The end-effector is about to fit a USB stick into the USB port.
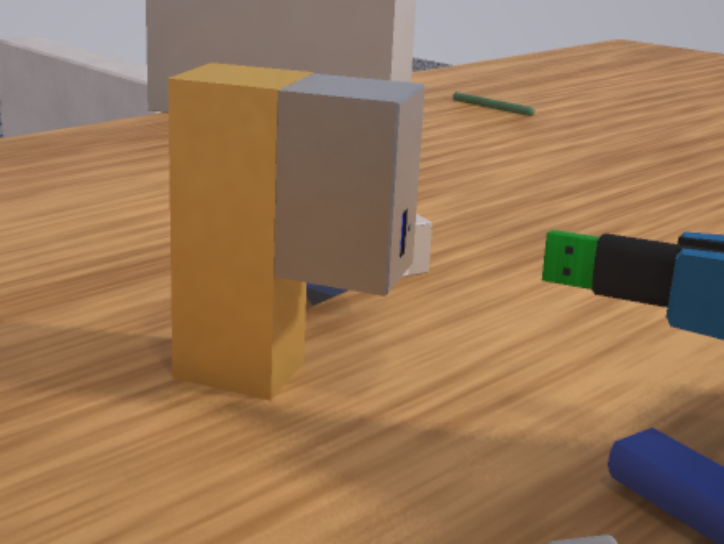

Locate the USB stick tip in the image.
(546, 255)
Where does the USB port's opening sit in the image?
(403, 233)
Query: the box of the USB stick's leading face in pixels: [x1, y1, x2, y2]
[541, 229, 551, 281]
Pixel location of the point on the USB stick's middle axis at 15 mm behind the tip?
(610, 265)
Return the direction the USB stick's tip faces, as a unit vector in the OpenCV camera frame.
[-0.86, -0.15, 0.50]
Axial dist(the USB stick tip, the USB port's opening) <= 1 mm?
no
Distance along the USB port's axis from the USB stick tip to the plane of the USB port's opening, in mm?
35.4 mm
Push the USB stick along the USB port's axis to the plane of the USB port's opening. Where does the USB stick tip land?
(403, 233)
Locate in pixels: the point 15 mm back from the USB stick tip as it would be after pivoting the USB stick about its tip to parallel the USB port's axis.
(611, 265)
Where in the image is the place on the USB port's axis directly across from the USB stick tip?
(546, 255)
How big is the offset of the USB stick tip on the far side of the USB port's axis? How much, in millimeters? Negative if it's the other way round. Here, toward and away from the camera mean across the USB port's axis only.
0.0
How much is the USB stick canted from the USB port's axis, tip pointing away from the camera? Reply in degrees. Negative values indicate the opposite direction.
7
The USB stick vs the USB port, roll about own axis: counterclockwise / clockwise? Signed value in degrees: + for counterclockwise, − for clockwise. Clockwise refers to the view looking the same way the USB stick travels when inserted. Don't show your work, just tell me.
-6
